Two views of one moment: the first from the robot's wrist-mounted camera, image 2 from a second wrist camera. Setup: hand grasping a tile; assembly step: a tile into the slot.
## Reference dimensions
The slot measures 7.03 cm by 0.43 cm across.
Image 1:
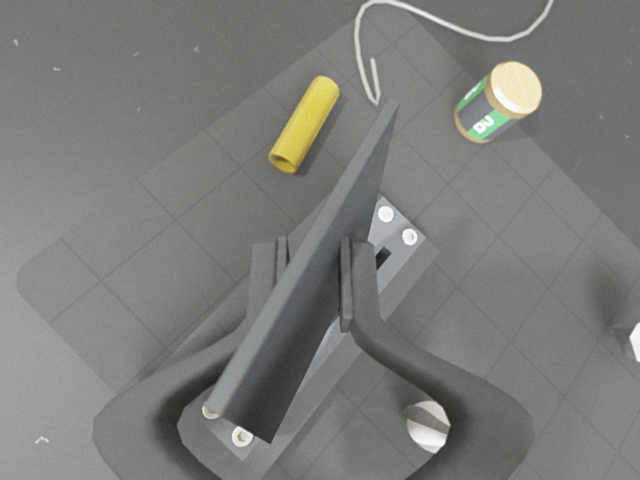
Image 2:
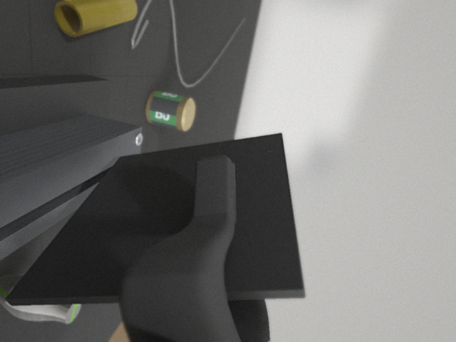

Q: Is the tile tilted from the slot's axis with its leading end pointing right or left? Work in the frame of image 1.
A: Right
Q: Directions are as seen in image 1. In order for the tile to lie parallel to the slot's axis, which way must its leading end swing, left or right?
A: Left
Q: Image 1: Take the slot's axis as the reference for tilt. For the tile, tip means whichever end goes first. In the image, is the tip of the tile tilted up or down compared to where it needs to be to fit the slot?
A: down
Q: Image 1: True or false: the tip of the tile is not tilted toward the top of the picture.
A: True
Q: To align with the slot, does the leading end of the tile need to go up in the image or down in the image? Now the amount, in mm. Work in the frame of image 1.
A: Up, 7.5 mm
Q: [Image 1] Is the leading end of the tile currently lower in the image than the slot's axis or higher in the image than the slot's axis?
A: Lower
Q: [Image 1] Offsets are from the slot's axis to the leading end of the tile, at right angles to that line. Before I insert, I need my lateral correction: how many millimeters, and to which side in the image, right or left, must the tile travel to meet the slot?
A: 7.2 mm, right
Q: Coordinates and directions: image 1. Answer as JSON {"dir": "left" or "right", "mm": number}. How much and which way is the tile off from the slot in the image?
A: {"dir": "left", "mm": 7.2}
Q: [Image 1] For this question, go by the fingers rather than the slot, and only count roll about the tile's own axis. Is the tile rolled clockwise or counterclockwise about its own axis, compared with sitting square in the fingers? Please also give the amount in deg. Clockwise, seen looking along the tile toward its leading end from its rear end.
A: Clockwise, 26.8°
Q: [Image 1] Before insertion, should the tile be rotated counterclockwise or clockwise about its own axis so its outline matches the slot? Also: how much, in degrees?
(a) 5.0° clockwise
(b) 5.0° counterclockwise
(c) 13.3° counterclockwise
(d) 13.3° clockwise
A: d
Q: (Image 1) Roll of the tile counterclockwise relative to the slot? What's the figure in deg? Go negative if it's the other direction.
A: +13.3
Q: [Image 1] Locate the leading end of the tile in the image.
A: (318, 338)
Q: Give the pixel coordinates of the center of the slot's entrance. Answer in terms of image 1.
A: (330, 316)
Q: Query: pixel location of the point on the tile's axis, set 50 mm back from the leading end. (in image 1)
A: (321, 273)
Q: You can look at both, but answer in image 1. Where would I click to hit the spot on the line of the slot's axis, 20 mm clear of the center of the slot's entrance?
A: (347, 314)
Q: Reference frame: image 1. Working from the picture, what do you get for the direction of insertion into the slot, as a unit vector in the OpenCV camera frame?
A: [-0.23, 0.22, 0.95]
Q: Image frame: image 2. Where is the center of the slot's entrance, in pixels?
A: (75, 191)
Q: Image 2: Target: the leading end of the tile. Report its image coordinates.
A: (80, 210)
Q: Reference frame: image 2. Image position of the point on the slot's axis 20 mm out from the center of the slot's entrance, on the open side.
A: (121, 204)
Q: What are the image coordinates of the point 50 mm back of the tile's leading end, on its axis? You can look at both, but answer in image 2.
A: (218, 195)
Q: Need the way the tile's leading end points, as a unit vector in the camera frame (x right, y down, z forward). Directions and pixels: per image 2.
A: [-0.97, 0.12, 0.21]
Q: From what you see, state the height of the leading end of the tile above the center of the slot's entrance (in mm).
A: 10.5 mm
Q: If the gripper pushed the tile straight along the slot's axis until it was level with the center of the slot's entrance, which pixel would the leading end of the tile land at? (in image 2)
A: (54, 202)
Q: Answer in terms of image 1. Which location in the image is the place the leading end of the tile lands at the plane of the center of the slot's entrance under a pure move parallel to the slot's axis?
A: (311, 337)
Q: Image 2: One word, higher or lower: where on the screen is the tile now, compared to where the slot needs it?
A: lower
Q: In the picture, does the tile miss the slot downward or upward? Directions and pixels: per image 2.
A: It misses downward in the picture.
